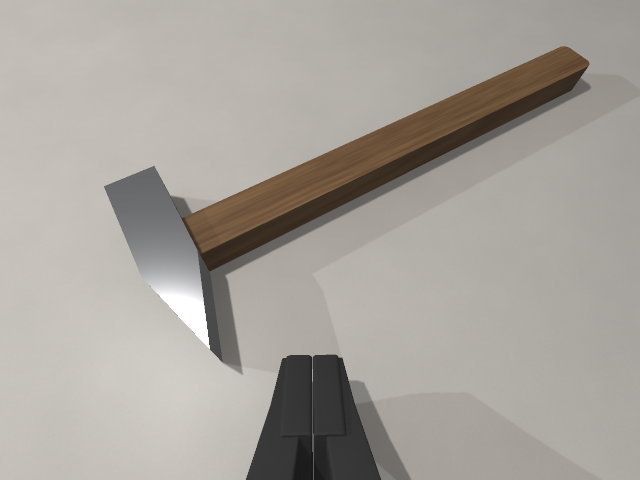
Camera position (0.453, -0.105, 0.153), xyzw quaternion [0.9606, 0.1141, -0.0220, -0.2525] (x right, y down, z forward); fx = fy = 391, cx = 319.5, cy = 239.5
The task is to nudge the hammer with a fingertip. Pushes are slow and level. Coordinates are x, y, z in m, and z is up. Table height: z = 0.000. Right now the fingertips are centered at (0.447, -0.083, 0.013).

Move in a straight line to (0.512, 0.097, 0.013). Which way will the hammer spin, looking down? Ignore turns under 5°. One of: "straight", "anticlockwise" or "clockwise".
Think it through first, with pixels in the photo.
The push goes from (312, 380) to (506, 73).
In the photo, it goes mostly up.
The center of mass is at (210, 229).
The push's line passes right of the center of mass.
Pushing up, right of the center of mass, turns it counterclockwise.
Answer: anticlockwise

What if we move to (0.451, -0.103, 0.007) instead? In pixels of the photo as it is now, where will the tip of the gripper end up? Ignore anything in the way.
(308, 448)

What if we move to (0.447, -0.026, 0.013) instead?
(345, 239)

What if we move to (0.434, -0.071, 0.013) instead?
(283, 338)

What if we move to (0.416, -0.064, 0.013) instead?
(244, 310)

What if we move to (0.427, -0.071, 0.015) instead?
(266, 333)
